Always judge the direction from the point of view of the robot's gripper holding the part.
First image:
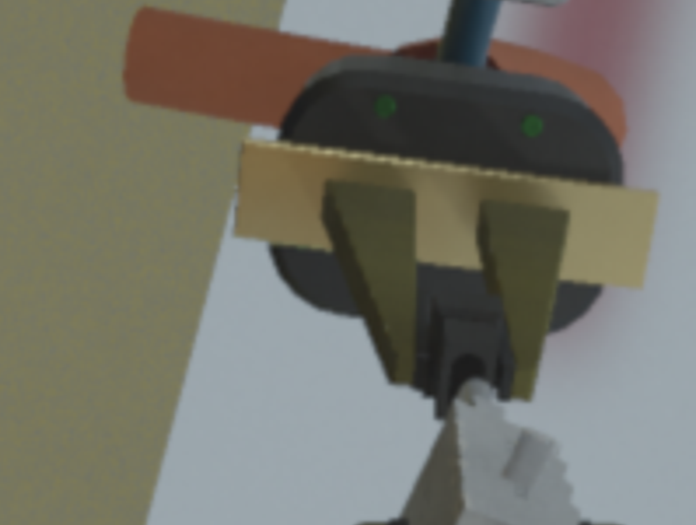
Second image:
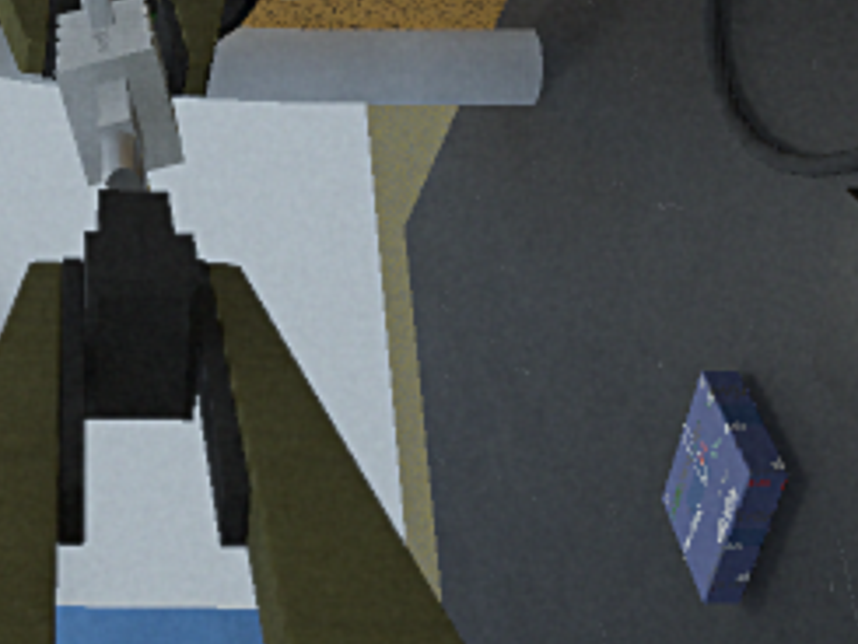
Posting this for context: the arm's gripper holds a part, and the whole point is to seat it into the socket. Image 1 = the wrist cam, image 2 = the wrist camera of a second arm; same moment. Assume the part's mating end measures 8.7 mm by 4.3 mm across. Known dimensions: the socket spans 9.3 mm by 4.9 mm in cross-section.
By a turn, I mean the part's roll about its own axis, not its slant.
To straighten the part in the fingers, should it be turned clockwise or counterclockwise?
counterclockwise
